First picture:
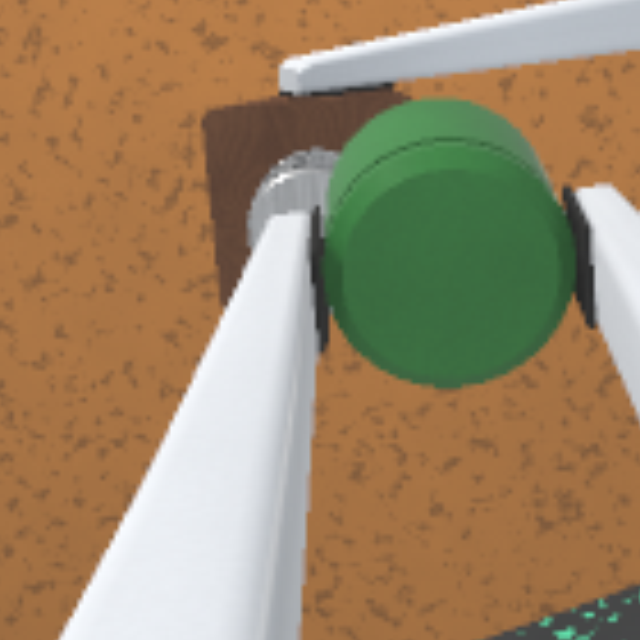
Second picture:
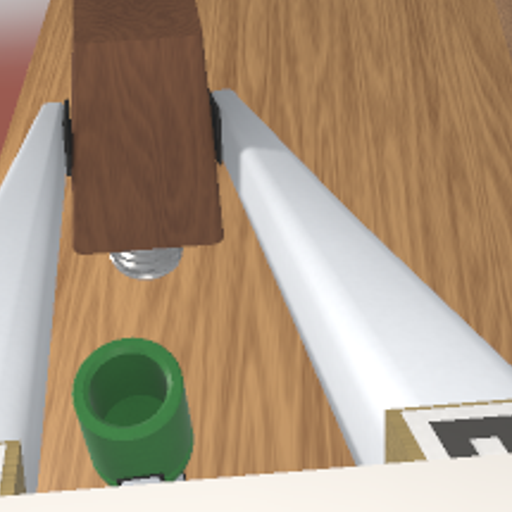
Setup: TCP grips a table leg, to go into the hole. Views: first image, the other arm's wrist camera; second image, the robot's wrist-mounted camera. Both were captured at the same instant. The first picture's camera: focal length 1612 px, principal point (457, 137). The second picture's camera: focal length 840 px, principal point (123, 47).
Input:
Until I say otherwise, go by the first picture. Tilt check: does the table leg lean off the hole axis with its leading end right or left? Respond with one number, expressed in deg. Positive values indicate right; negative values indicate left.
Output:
-1
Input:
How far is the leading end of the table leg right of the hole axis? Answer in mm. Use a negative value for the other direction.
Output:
-14.9
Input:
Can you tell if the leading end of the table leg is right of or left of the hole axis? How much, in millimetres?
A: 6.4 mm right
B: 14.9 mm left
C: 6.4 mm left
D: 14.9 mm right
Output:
B
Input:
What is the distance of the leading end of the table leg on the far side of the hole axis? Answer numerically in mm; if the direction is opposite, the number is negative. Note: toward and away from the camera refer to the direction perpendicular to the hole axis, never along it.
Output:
9.3
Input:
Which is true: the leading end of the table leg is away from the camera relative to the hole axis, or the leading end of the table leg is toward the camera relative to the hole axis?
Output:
Away
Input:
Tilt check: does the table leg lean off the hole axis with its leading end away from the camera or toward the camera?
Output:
Toward
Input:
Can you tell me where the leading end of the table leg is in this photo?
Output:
(309, 230)
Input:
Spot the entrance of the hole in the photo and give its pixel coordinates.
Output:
(438, 205)
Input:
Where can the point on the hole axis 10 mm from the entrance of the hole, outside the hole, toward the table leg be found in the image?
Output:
(433, 181)
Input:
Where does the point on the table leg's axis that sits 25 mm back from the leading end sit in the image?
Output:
(319, 195)
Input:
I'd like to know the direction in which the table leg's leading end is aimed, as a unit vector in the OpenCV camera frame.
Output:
[0.04, 0.14, -0.99]
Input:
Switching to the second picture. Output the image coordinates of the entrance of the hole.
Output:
(127, 385)
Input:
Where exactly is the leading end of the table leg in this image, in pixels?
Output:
(146, 251)
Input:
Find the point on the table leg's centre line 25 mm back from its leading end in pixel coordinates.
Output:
(142, 167)
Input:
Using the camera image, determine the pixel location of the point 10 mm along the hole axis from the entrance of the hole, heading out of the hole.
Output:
(120, 357)
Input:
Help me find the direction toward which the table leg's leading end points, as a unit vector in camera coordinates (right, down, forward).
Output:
[0.05, 0.80, 0.59]
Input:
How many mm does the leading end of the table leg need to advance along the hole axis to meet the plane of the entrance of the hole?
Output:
23.4 mm
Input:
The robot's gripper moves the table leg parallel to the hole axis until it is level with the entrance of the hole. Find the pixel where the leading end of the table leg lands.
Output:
(159, 319)
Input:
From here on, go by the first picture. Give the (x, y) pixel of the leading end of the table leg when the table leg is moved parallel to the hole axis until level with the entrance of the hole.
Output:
(304, 292)
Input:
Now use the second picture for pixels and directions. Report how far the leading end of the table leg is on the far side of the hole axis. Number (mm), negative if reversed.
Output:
14.3
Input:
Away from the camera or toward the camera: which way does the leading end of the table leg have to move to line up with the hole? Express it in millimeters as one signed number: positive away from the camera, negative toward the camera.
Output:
-14.3
